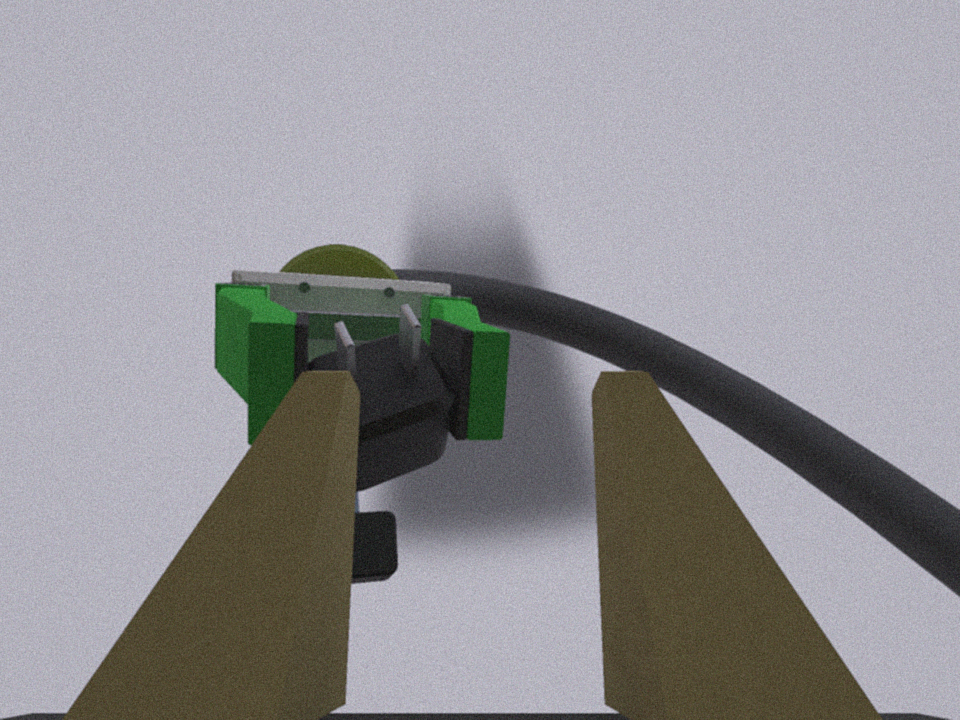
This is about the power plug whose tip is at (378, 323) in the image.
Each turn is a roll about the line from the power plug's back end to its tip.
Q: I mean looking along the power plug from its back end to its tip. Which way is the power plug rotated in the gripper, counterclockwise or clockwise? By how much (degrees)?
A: 18° clockwise
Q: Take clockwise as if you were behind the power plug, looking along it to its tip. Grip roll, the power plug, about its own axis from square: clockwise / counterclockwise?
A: Clockwise
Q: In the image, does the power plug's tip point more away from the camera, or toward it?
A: Toward
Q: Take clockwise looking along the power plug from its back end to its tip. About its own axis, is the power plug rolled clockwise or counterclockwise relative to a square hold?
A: Clockwise
